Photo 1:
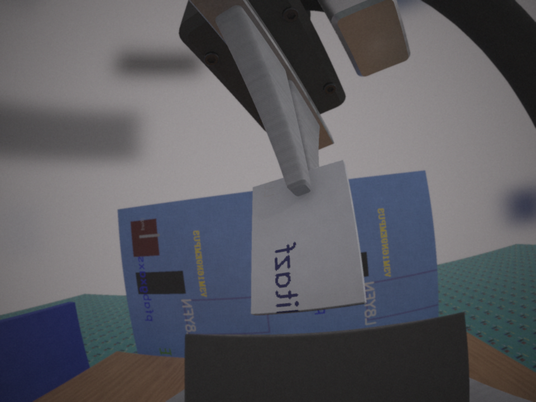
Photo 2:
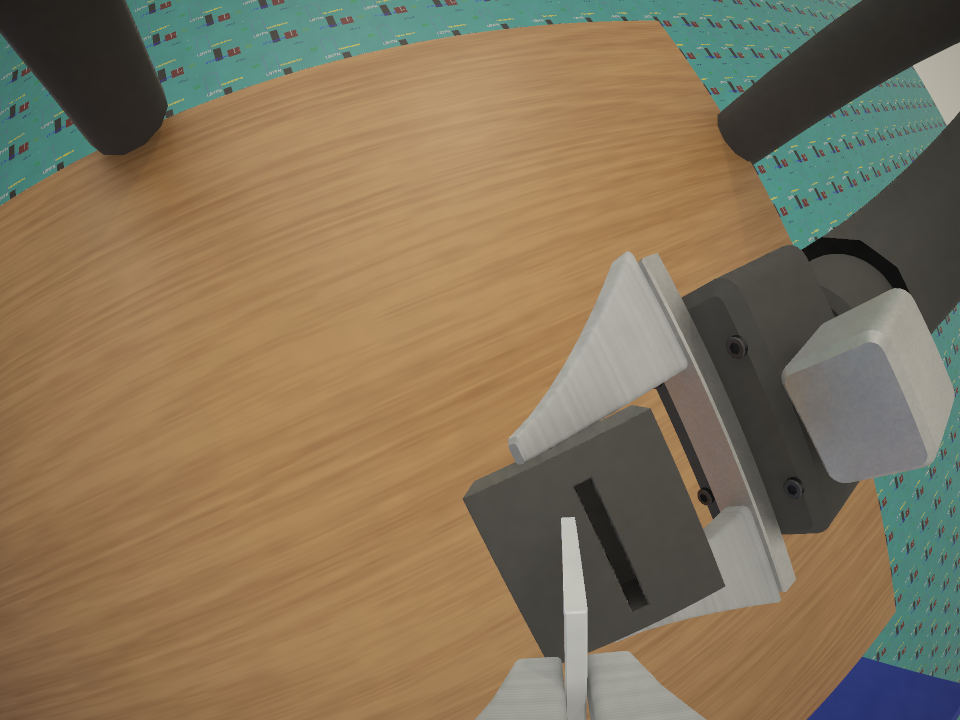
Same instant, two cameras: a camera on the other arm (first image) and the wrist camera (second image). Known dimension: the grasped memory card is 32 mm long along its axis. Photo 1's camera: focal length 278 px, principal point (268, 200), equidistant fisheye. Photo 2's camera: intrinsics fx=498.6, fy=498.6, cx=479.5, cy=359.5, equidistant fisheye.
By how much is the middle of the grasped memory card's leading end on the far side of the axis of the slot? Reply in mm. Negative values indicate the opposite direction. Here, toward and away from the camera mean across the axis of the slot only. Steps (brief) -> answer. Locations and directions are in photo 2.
Photo 2: leading end at (569, 589), slot at (613, 548)
Photo 1: leading end at (305, 311), slot at (316, 333)
Let g be the gap along the axis, d the offset away from photo 2's camera, and s the offset to the right in photo 2
s ≈ -8.4 mm
In photo 2 it looks 2.9 mm out along the axis: 0.35 g + 0.93 d + 0.13 s = 2.9
In photo 1 it looks 4.6 mm out along the axis: 1.0 g - 0.01 s = 4.6
Solving: g = 4.5 mm, d = 2.6 mm
=> 2.6

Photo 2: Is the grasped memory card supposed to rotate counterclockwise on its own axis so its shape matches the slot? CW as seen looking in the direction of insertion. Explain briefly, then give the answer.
Across its leading end, its midline runs from (563, 589) to (576, 588)
Matched to the slot, that would run from (563, 591) to (576, 586)
So it's rolled about 22° clockwise
=> yes

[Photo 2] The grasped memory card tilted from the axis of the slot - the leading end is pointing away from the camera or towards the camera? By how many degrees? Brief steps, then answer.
If it were straight, the grasped memory card would be seen about 23° from end-on
It's seen about 24° from end-on
Its tail end leans 24 - 23 = 1° away from the camera, so its leading end points towards the camera
=> towards, 1 degree

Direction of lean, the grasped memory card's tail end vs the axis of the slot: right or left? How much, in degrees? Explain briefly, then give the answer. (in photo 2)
Leading end at (569, 589)
30 mm back along its center line: (575, 703)
If it were straight, that would be at (586, 698)
The difference has a component of 12.4 px left
At about 9.98 px/mm, that's 12.4 / 9.98 = 1.2 mm
Its tail end leans asin(1.2 / 30) = 2° that way, so its leading end points right
=> left, 2 degrees

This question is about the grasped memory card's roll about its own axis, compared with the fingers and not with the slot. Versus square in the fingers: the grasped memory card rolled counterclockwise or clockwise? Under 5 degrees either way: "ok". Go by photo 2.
ok

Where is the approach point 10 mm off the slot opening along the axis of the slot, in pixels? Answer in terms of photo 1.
(313, 275)

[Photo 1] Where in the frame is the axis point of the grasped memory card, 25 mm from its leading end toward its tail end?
(299, 200)

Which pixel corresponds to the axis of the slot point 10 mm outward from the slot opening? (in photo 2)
(623, 570)

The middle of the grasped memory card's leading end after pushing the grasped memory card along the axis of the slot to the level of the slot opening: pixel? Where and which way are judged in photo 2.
(568, 578)

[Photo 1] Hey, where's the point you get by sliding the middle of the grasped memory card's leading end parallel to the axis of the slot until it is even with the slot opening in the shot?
(306, 333)

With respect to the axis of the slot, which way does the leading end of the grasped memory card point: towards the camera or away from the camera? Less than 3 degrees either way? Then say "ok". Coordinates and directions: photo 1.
ok
